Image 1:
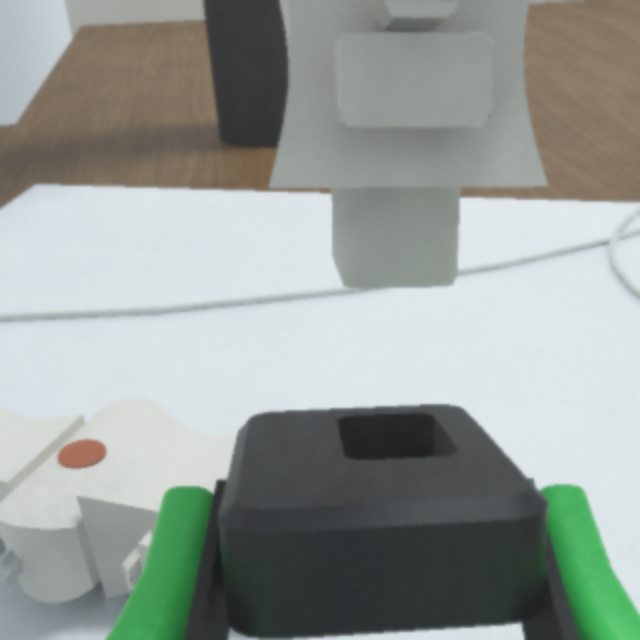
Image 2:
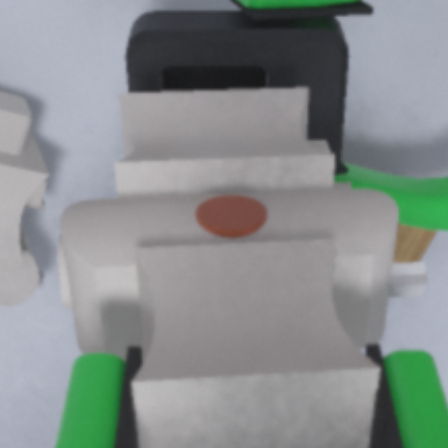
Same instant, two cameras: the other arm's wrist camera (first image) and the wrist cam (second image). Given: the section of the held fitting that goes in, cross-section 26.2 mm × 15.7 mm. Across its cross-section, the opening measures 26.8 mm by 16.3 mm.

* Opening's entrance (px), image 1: [392, 434]
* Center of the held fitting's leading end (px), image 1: [390, 274]
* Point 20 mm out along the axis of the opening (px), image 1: [390, 301]
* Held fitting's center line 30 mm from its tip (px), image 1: [392, 42]
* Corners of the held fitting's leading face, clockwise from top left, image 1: [334, 263], [427, 262], [457, 287], [344, 288]
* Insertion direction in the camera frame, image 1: [0.02, 0.95, 0.31]
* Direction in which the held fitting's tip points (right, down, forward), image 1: [0.00, 0.93, 0.37]
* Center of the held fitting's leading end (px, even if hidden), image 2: [212, 140]
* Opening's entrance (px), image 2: [214, 98]
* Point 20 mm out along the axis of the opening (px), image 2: [213, 132]
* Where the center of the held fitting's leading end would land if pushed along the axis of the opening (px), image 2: [213, 98]
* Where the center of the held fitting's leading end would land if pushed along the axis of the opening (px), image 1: [392, 433]
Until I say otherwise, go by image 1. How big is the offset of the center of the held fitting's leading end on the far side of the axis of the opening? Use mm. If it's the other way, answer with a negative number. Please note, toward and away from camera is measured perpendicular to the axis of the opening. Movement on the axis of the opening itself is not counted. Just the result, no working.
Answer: 0
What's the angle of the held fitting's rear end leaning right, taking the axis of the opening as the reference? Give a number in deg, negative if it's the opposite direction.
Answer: 1.4
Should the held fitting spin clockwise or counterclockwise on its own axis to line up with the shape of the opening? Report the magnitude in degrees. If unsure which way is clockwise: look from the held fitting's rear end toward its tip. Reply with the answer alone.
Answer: 0.0 degrees
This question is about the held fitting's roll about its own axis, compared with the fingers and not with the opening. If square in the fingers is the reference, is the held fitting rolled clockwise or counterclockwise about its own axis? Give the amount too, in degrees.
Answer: 0.0 degrees
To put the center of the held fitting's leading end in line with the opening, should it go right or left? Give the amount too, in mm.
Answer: 0 mm
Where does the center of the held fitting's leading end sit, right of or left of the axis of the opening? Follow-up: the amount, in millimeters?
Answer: 0 mm
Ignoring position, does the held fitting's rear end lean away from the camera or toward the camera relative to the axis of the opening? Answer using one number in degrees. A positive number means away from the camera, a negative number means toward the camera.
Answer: -3.8
